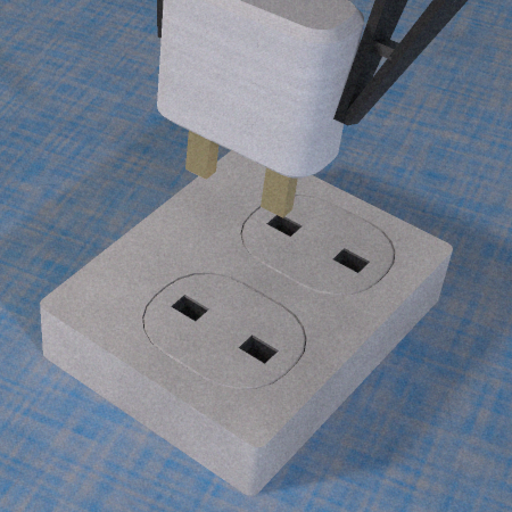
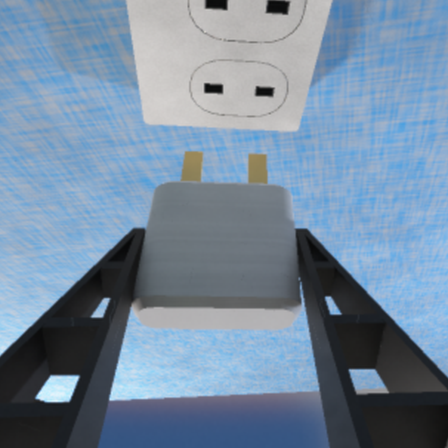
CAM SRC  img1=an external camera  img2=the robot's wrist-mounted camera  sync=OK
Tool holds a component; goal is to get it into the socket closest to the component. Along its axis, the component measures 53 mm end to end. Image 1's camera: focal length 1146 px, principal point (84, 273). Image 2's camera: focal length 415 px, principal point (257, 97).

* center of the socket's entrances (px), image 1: (223, 328)
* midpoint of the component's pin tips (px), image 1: (237, 190)
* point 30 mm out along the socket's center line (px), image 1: (232, 243)
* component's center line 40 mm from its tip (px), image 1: (256, 44)
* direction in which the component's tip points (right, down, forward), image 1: [-0.01, 0.74, 0.67]
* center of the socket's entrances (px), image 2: (239, 90)
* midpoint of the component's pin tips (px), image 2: (225, 155)
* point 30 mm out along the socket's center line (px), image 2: (238, 146)
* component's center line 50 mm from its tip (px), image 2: (217, 305)
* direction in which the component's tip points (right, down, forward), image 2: [-0.01, -0.69, 0.73]
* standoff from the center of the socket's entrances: 3.96 cm
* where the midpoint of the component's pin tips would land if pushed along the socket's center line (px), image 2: (229, 77)
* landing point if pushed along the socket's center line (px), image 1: (225, 305)
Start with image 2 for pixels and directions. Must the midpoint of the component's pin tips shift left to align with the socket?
no
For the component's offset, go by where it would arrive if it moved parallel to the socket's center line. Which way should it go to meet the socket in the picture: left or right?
Right
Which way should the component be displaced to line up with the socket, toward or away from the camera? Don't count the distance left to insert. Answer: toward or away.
away
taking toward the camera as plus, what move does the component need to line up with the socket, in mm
-7.1 mm
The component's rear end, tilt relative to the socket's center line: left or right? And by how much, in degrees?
0°
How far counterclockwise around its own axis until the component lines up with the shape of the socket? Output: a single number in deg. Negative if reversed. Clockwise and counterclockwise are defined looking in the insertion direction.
-1
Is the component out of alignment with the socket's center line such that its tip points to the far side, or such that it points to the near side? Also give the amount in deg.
far side, 3°
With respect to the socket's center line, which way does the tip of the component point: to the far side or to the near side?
far side
